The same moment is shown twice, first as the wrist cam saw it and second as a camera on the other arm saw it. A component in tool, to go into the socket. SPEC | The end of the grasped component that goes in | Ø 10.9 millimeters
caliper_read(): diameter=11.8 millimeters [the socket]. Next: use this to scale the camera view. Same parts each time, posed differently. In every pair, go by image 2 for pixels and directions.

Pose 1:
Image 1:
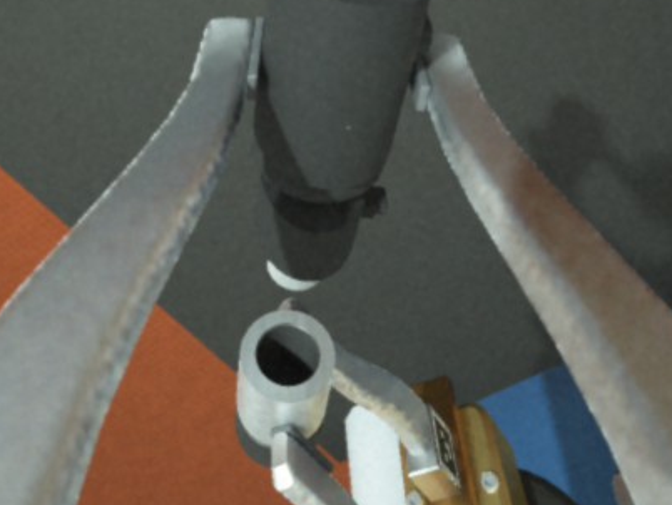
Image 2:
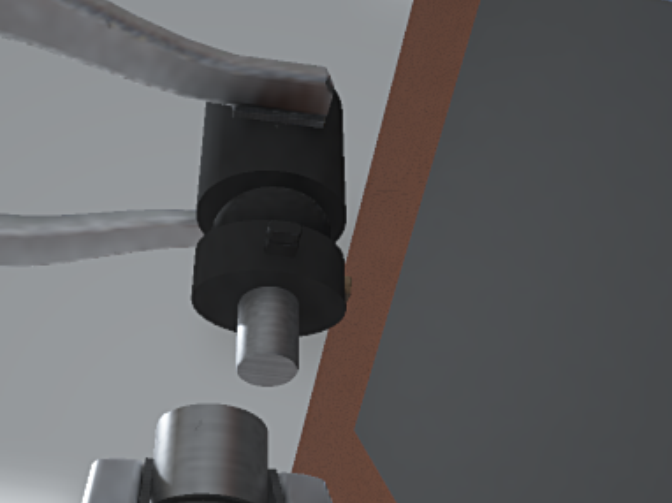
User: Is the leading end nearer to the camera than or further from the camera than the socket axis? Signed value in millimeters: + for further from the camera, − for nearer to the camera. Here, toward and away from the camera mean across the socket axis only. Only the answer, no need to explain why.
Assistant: 1.2
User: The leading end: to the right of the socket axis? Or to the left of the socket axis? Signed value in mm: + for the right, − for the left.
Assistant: 8.9
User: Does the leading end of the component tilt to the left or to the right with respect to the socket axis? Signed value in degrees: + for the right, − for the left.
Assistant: -1
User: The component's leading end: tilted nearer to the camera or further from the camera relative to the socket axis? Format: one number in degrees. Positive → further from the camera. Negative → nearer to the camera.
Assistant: 2
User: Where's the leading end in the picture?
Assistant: x=266, y=371
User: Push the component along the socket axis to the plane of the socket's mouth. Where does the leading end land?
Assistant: x=266, y=437
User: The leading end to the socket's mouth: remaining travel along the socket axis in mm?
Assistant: 13.2 mm

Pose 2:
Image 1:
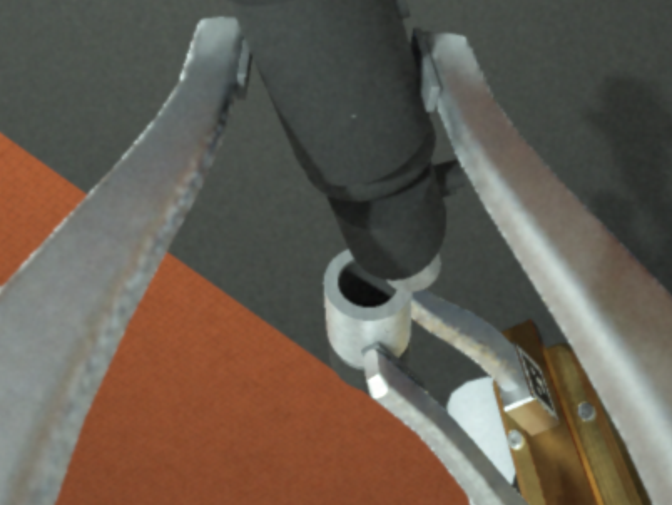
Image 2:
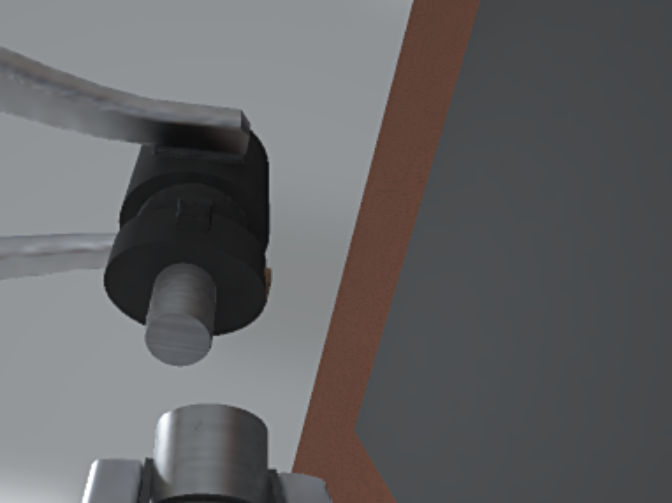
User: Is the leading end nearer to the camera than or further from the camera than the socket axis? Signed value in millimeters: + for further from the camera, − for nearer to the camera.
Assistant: -8.4
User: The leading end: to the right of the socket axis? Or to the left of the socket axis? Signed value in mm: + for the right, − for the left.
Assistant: -6.4
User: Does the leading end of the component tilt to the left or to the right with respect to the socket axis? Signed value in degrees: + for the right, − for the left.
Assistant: -2
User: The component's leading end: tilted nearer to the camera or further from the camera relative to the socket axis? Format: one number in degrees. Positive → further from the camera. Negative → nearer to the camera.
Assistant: -16
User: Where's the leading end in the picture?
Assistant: x=177, y=340
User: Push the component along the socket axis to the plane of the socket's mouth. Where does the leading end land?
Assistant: x=172, y=403
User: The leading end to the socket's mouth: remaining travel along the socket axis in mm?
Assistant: 11.6 mm

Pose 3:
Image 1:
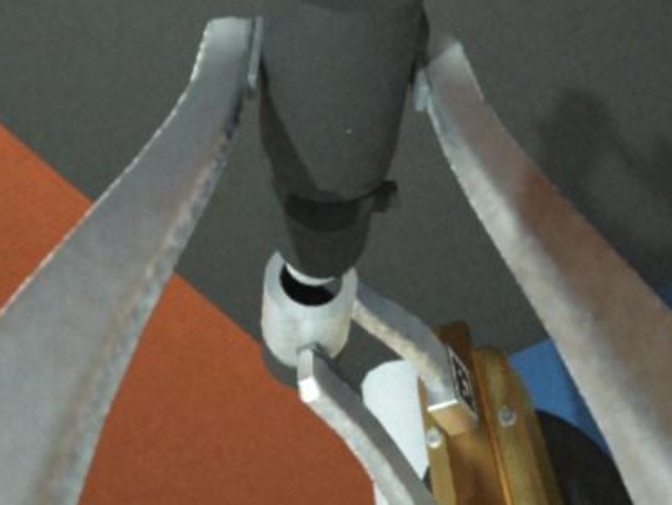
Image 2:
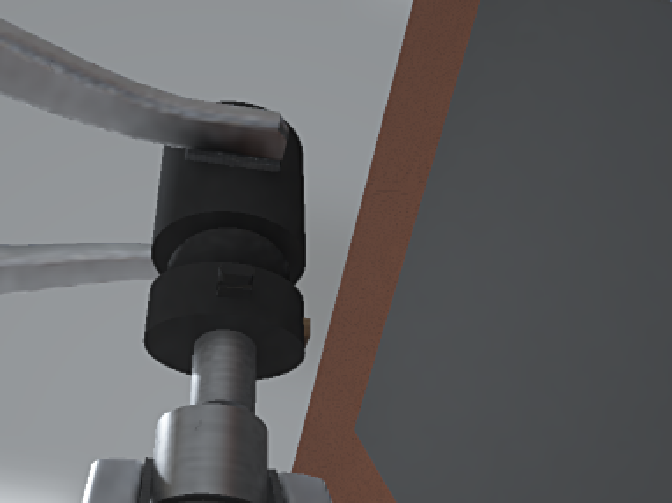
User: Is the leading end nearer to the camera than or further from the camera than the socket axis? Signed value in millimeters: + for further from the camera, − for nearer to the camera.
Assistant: -0.1
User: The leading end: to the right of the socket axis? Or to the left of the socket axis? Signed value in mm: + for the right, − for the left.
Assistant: 1.5
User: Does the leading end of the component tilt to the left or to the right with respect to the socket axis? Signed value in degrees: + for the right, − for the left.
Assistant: 0
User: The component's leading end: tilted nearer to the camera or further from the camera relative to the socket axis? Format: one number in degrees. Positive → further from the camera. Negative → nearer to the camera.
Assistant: -1
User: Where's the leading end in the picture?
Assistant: x=221, y=417
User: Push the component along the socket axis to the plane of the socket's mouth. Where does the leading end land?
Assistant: x=221, y=433
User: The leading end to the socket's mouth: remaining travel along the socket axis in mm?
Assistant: 3.0 mm
